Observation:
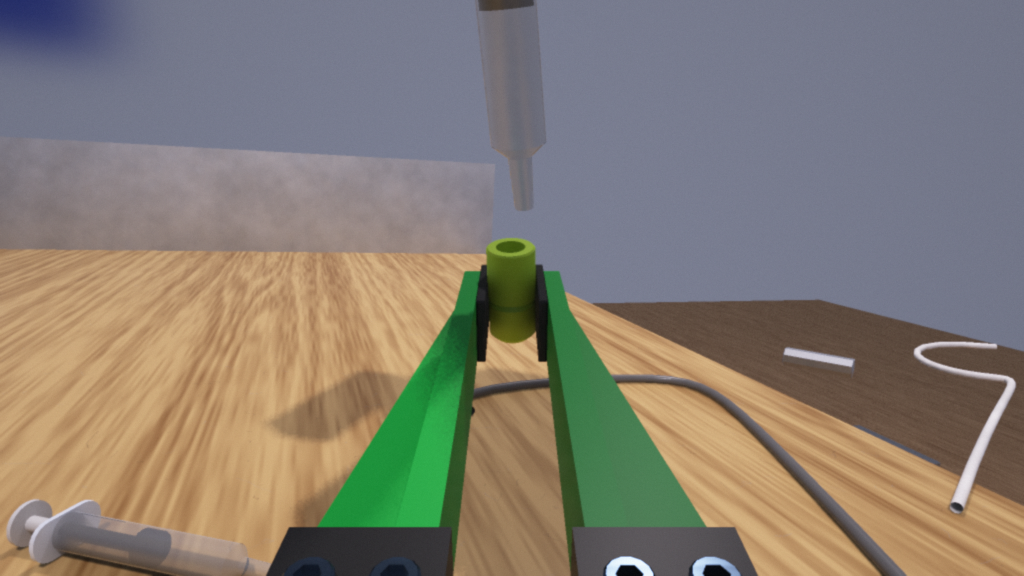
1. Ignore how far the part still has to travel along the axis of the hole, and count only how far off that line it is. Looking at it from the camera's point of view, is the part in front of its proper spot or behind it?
behind

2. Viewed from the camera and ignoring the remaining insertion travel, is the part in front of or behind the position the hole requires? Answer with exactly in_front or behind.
behind

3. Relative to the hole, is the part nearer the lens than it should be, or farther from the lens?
Farther

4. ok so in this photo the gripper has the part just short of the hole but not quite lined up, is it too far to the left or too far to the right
too far to the right

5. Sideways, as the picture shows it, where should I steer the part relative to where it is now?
Further left

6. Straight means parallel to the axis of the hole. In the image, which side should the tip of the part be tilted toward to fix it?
Left

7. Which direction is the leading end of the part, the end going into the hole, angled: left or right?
right

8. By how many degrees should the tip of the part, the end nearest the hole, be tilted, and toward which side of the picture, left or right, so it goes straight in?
4° to the left
